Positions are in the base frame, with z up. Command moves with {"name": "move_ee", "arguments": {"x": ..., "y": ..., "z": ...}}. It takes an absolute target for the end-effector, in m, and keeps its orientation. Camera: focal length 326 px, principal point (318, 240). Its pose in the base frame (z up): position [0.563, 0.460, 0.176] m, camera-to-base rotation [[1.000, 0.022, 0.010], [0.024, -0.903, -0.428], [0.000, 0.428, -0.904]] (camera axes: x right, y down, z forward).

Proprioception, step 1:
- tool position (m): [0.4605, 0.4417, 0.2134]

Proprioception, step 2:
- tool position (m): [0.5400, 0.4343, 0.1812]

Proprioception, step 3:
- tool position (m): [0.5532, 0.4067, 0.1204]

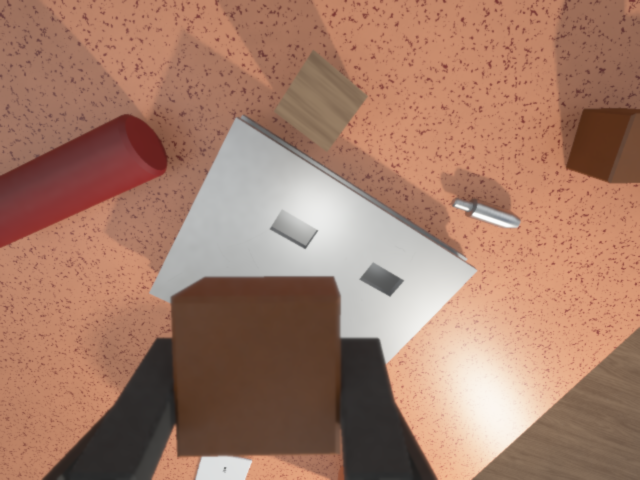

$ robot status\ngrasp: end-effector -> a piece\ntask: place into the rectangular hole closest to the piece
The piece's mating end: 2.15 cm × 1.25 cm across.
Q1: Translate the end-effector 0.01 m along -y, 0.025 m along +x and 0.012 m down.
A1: {"name": "move_ee", "arguments": {"x": 0.5782, "y": 0.3967, "z": 0.1084}}
